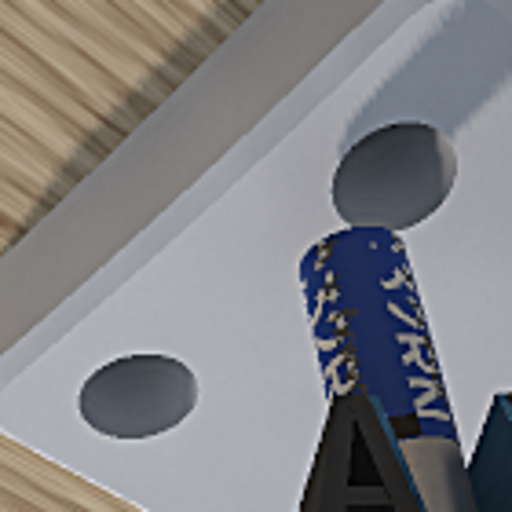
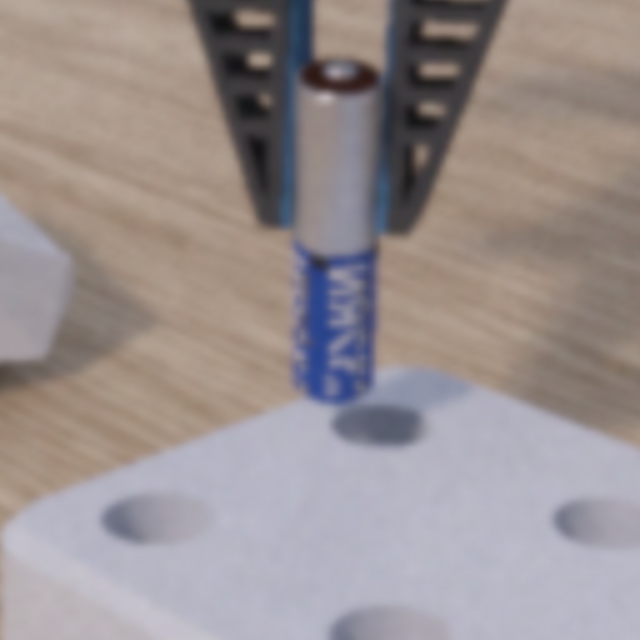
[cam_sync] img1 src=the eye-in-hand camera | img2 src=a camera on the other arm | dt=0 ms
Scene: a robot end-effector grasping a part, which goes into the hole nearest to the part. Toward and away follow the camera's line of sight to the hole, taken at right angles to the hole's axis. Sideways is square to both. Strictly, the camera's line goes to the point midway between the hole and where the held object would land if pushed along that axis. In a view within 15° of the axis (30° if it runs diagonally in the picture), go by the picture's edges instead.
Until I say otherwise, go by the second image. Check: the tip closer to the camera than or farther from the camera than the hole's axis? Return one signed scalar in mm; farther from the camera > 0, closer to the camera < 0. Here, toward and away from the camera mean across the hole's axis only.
-3.2
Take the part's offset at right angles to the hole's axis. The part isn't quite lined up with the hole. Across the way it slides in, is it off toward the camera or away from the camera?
toward
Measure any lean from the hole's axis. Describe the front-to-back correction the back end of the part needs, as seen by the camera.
Leaning away from the camera
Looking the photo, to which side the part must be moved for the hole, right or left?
Right
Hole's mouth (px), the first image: (395, 179)
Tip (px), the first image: (350, 258)
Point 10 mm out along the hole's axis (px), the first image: (426, 242)
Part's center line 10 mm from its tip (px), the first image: (374, 346)
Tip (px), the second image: (333, 381)
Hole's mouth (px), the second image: (381, 425)
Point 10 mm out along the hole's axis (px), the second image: (384, 353)
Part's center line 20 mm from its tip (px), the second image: (336, 248)
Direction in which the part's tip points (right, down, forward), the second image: [-0.06, 0.89, 0.46]
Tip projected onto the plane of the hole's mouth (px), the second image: (331, 435)
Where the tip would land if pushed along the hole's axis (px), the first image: (331, 211)
